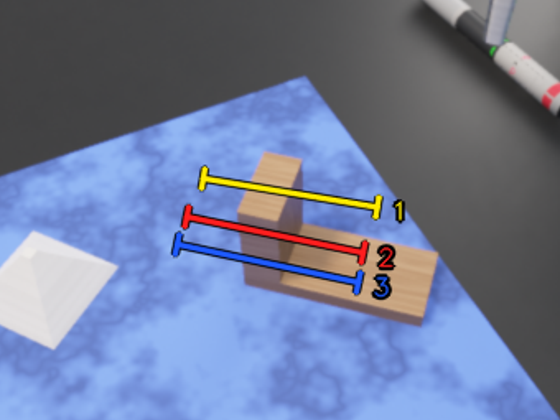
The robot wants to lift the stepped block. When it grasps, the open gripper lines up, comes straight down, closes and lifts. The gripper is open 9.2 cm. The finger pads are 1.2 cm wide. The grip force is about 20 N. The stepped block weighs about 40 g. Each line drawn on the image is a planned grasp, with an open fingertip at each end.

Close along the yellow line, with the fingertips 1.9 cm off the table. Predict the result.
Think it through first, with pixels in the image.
Open fingertips: [203, 178] and [377, 207]
Way in: clear.
Between the pads: nothing. They close 0.3 cm to the side of it.
Answer: The fingers miss it, and close on air.
